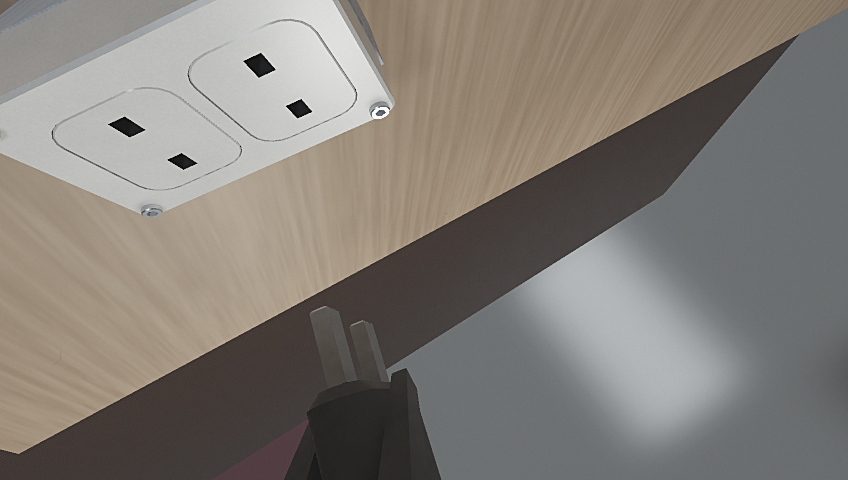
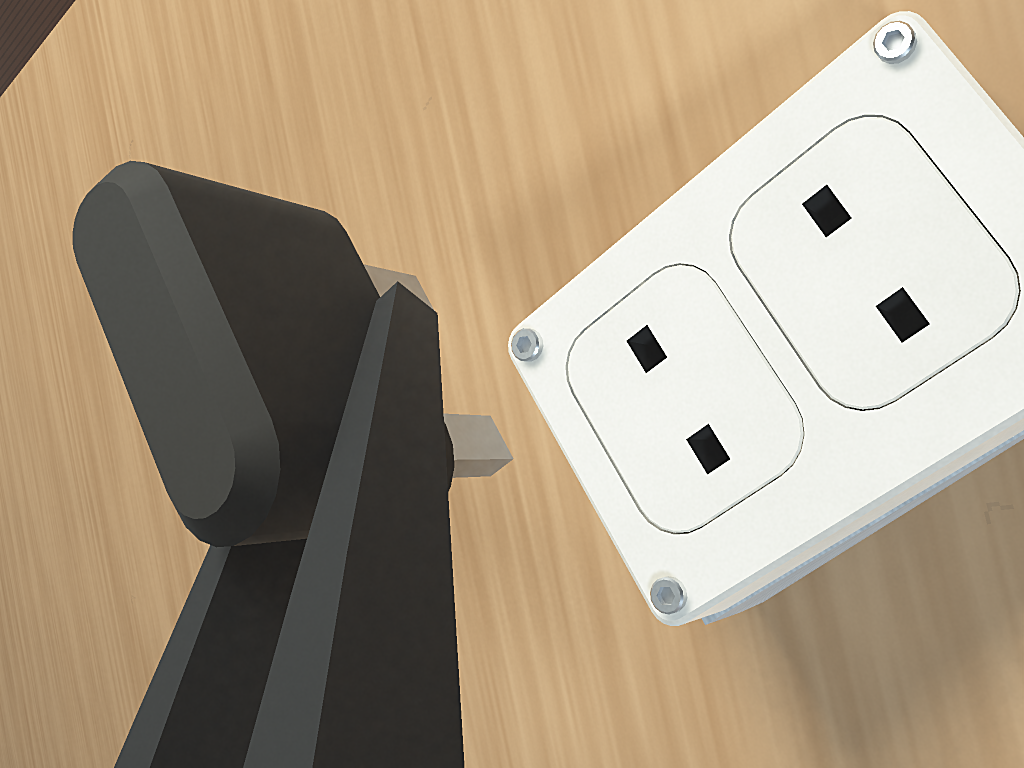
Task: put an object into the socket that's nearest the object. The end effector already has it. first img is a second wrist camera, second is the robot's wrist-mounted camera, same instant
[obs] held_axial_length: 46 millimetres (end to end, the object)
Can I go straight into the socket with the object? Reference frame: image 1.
Yes. It's lined up and straight, so guide it straight in.
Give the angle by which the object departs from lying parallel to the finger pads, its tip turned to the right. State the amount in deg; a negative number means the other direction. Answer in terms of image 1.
0.0
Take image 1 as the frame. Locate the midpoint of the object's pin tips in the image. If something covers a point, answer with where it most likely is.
(343, 317)
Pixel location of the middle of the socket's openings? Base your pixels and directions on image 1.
(281, 88)
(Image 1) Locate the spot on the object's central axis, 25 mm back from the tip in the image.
(373, 427)
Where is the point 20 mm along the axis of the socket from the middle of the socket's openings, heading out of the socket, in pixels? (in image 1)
(297, 147)
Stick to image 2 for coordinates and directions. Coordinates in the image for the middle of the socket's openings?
(676, 398)
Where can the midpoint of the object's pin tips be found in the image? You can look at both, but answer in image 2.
(454, 373)
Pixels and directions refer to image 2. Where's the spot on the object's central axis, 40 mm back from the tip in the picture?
(204, 347)
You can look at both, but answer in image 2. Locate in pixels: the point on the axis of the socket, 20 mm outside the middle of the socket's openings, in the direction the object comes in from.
(626, 393)
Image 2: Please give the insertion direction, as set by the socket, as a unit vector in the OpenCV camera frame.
[0.55, 0.05, 0.83]
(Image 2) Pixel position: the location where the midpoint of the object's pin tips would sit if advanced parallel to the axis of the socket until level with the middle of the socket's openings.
(676, 395)
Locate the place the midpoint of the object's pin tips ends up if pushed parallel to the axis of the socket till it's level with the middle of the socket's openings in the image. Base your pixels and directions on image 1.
(281, 89)
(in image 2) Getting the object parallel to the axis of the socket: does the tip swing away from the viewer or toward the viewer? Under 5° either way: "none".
none
